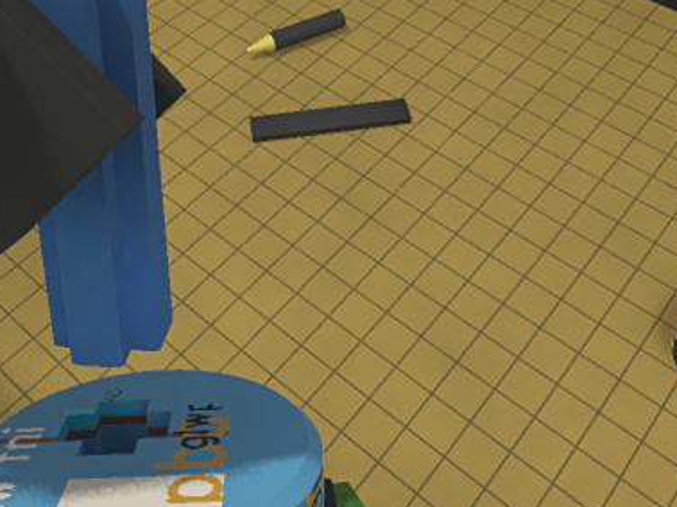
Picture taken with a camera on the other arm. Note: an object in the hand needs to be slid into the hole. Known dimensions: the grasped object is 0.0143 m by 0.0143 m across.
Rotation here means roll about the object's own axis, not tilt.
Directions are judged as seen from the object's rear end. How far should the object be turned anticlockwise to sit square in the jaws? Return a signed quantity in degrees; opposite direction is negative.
3.2
